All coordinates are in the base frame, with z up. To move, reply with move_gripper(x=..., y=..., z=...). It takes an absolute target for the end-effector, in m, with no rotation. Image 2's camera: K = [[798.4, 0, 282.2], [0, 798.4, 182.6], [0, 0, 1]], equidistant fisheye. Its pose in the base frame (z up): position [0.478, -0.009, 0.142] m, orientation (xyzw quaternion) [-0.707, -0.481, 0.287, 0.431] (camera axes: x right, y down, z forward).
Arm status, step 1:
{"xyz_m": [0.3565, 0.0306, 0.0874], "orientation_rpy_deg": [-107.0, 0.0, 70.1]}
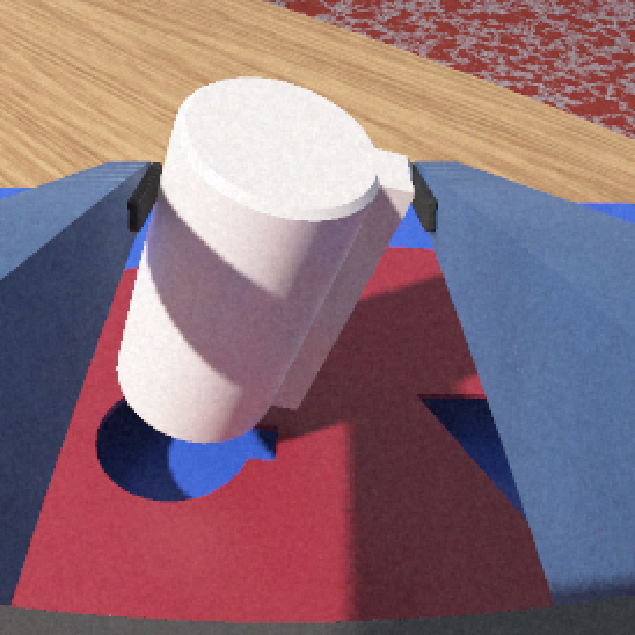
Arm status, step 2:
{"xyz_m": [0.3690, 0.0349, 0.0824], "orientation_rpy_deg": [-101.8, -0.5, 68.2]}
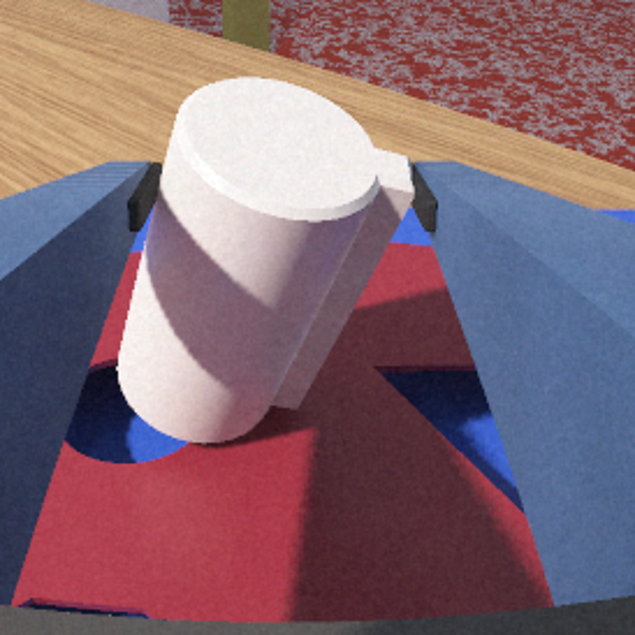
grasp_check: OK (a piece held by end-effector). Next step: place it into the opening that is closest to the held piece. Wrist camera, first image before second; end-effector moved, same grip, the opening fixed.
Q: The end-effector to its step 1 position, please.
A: move_gripper(x=0.3565, y=0.0306, z=0.0874)

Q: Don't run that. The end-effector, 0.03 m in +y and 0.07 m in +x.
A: move_gripper(x=0.4390, y=0.0649, z=0.0824)
